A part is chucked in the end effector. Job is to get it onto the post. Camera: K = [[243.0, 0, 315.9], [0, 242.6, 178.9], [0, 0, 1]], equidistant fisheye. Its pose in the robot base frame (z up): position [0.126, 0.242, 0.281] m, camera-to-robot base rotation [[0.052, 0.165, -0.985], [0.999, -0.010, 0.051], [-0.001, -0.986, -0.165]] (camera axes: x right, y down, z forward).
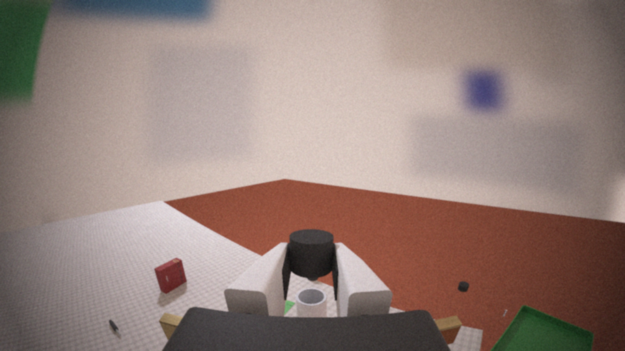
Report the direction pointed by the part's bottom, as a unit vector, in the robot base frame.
[0.05, -0.02, -1.00]
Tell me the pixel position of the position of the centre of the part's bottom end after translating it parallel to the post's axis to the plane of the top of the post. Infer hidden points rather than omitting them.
(311, 302)
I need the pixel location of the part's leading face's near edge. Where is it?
(311, 278)
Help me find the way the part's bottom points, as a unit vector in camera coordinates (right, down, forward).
[-0.02, 0.99, 0.11]
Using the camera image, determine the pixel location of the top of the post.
(311, 296)
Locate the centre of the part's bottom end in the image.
(311, 268)
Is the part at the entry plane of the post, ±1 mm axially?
No
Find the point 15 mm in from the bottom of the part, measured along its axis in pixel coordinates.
(311, 242)
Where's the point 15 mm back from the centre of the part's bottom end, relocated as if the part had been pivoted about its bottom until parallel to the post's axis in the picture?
(310, 243)
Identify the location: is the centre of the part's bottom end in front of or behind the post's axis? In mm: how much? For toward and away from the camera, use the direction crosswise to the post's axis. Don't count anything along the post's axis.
In front, 6.6 mm
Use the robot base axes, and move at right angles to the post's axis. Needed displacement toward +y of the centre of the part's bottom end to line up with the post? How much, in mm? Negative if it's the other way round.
0.0
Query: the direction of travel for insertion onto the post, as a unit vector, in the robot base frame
[0.00, 0.00, -1.00]
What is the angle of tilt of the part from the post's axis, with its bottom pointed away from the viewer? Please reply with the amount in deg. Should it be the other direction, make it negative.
-3
